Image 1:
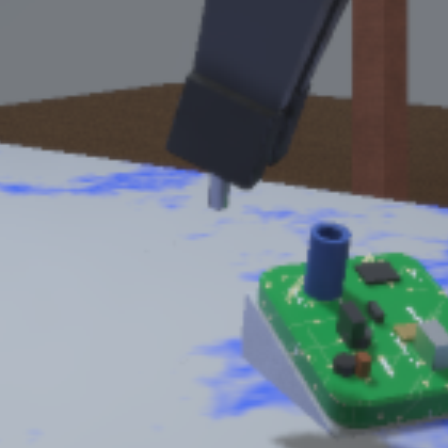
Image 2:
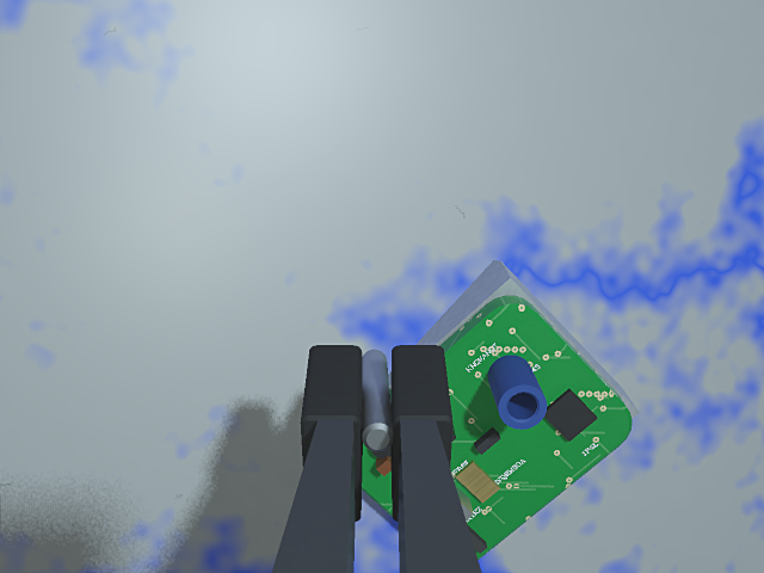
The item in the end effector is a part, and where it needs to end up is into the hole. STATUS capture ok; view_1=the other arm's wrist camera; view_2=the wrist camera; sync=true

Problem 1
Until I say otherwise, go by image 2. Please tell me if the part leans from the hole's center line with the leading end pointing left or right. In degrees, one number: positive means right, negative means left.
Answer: -0.8

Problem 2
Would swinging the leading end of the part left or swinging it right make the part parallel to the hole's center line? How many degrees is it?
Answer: 0.8 degrees right

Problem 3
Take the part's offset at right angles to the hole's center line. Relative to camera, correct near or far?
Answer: Far

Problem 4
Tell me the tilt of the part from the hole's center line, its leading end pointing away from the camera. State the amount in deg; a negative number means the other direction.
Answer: 0.7

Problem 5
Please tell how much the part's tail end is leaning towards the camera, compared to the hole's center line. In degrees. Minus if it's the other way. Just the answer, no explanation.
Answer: 0.7
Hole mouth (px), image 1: (331, 232)
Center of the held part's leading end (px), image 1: (217, 206)
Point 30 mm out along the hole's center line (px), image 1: (346, 117)
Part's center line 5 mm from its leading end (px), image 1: (219, 186)
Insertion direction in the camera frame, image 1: [-0.13, 0.90, 0.42]
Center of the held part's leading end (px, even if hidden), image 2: (374, 360)
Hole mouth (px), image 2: (522, 407)
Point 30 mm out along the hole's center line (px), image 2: (554, 485)
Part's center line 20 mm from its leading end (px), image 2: (376, 407)
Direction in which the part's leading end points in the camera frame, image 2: [-0.02, -0.29, 0.96]
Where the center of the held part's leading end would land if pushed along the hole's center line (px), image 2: (373, 329)
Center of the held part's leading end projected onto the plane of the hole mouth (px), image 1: (211, 269)
